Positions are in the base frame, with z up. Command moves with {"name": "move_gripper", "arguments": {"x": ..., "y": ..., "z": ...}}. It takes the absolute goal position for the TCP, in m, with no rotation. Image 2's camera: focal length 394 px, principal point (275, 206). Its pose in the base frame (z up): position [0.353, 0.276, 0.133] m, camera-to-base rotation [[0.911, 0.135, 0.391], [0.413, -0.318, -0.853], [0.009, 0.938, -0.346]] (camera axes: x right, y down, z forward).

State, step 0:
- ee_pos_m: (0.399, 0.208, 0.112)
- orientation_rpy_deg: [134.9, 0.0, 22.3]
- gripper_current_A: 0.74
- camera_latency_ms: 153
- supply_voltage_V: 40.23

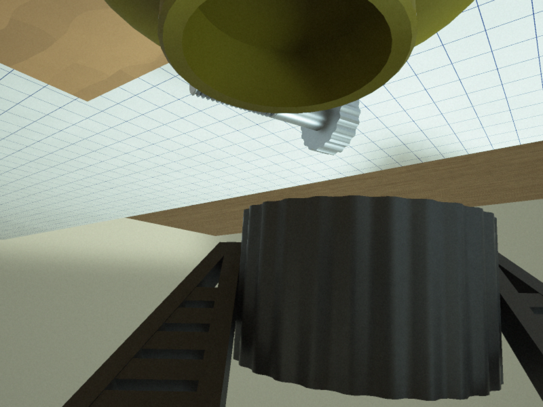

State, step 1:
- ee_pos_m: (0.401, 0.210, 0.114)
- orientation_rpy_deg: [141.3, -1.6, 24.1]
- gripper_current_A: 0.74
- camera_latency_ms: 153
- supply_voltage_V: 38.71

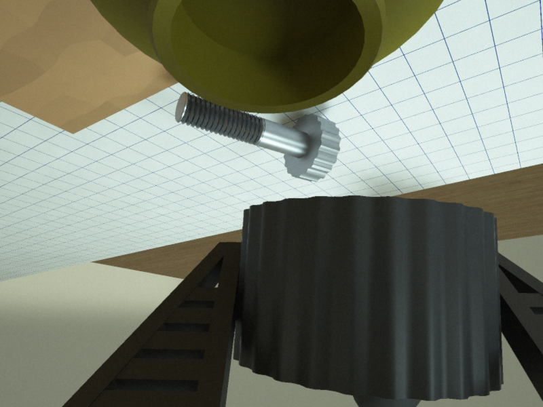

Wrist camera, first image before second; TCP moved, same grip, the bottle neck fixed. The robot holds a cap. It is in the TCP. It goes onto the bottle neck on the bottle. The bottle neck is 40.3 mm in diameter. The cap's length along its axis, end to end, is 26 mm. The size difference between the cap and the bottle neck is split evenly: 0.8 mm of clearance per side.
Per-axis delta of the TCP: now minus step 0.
(0.002, 0.002, 0.002)
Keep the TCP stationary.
{"name": "move_gripper", "arguments": {"x": 0.401, "y": 0.210, "z": 0.114}}
